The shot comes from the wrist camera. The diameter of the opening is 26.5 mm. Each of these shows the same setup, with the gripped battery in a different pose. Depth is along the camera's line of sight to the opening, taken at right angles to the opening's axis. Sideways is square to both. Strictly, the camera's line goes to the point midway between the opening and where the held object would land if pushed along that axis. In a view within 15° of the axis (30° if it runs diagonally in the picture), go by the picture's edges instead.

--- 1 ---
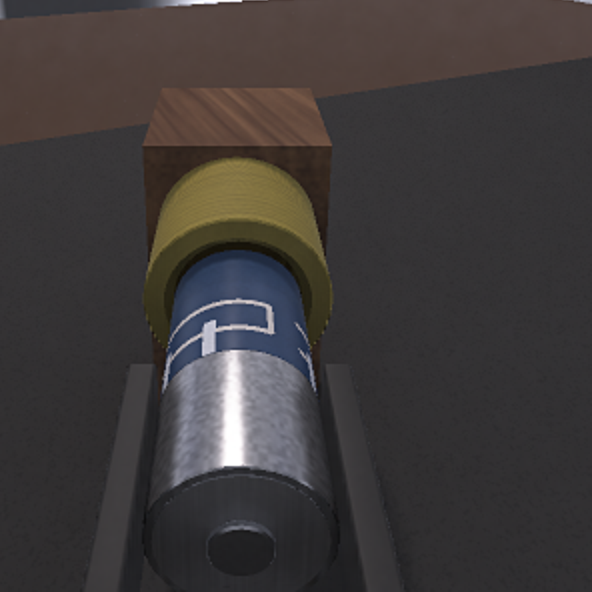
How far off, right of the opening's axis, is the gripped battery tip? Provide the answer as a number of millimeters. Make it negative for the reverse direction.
0.0

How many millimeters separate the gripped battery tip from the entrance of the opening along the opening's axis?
0.4 mm

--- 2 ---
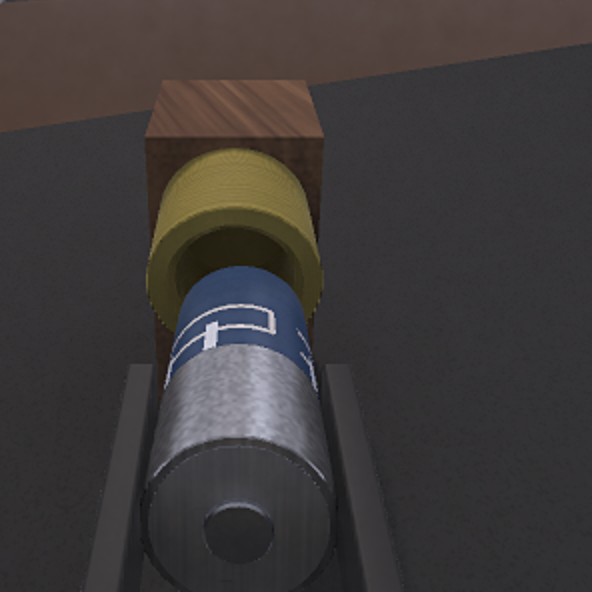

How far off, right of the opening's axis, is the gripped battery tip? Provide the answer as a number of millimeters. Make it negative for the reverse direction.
1.4

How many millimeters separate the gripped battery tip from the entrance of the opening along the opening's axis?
10.4 mm

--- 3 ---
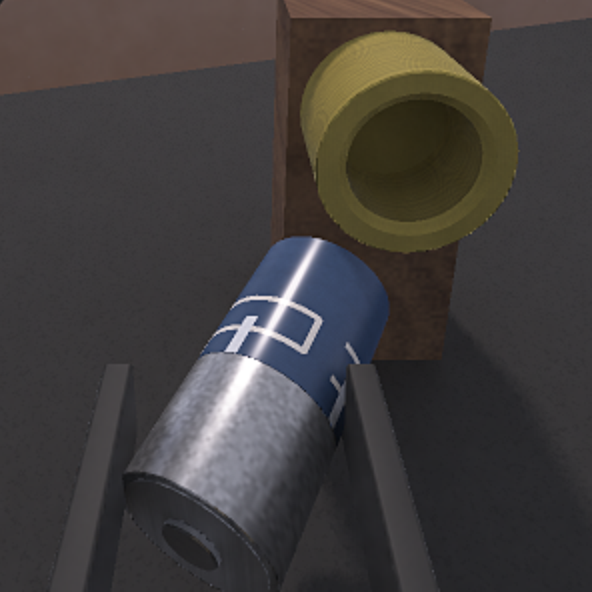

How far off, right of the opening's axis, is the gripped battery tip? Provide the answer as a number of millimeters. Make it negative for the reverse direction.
-24.8

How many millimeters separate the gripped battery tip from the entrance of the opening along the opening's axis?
6.5 mm

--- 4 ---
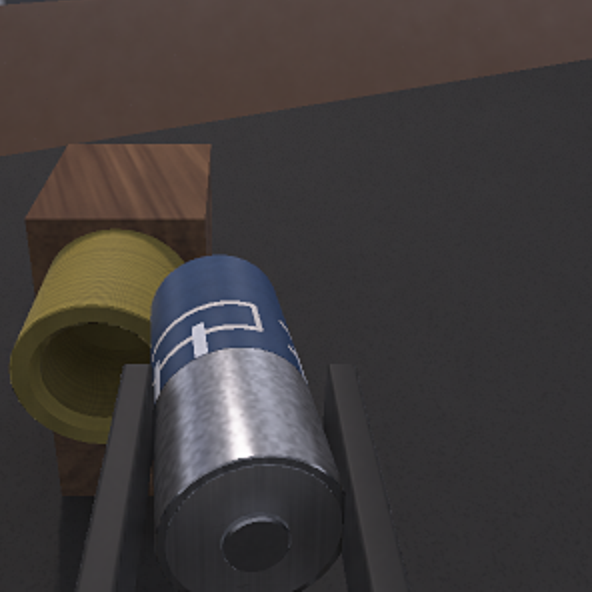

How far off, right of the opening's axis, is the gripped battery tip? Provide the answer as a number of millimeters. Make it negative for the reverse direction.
21.9

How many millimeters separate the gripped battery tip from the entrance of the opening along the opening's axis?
1.9 mm
